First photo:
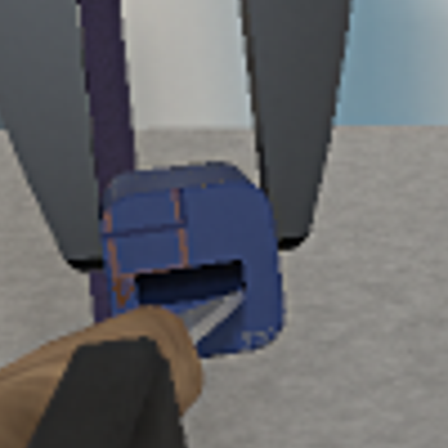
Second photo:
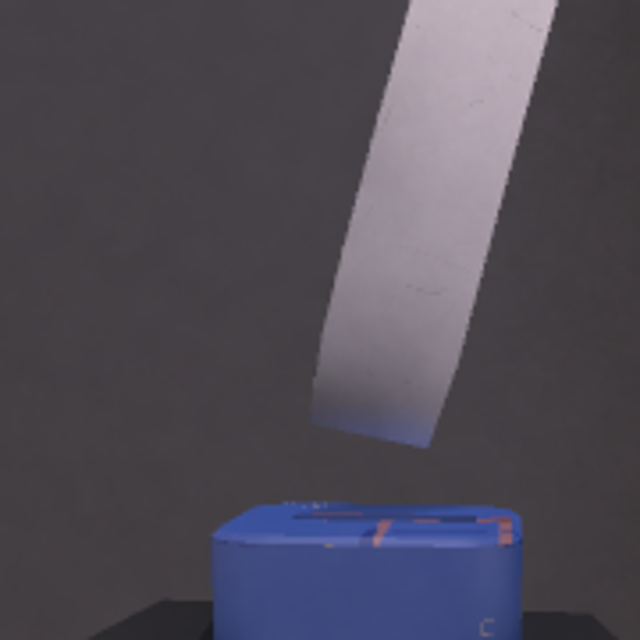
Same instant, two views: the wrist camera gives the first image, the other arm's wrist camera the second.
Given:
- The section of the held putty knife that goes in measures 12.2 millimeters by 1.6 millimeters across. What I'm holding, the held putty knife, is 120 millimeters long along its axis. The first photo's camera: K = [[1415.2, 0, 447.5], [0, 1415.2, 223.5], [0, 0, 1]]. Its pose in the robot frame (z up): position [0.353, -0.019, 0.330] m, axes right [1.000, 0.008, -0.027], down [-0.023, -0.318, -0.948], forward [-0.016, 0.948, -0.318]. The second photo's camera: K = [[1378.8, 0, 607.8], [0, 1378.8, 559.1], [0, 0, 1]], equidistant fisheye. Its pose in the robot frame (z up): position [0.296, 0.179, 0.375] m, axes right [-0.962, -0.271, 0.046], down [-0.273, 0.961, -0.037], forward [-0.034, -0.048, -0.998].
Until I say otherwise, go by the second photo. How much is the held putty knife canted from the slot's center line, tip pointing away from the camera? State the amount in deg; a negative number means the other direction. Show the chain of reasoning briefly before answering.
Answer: If it were straight, the held putty knife would be seen about 87° from end-on
It's seen about 81° from end-on
Its back end leans 87 - 81 = 6° towards the camera, so its tip points away from the camera
Answer: 6
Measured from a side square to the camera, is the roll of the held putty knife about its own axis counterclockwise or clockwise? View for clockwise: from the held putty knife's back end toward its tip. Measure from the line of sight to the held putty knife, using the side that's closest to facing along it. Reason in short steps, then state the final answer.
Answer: Across its tip, its midline runs from (307, 422) to (426, 447)
Square to the camera, that would run from (307, 420) to (427, 449)
So it's rolled about 10° counterclockwise
Answer: counterclockwise
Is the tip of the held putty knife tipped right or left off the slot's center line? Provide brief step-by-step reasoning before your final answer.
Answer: Tip at (367, 435)
30 mm back along its center line: (454, 100)
If it were straight, that would be at (377, 95)
The difference has a component of 77.1 px right
At about 11.52 px/mm, that's 77.1 / 11.52 = 6.7 mm
Its back end leans asin(6.7 / 30) = 13° that way, so its tip points left
Answer: left
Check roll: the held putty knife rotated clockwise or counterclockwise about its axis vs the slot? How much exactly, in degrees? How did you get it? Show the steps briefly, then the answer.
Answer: Across its tip, its midline runs from (307, 422) to (426, 447)
Matched to the slot, that would run from (308, 419) to (427, 450)
So it's rolled about 15° counterclockwise
Answer: 15° counterclockwise
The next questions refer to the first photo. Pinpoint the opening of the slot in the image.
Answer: (190, 284)
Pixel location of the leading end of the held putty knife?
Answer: (208, 305)
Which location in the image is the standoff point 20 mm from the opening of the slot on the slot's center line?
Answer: (200, 309)
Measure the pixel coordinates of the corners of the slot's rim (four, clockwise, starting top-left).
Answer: (134, 274), (242, 259), (246, 293), (138, 309)
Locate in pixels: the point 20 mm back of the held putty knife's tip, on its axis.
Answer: (181, 325)
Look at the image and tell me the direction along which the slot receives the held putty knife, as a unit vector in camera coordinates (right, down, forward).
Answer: [-0.24, -0.13, 0.96]
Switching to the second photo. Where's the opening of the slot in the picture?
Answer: (385, 517)
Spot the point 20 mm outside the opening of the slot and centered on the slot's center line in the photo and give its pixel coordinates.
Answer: (389, 285)
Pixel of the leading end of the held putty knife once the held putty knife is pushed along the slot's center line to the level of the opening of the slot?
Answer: (366, 514)
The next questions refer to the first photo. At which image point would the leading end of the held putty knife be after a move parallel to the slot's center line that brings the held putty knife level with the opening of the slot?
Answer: (205, 296)
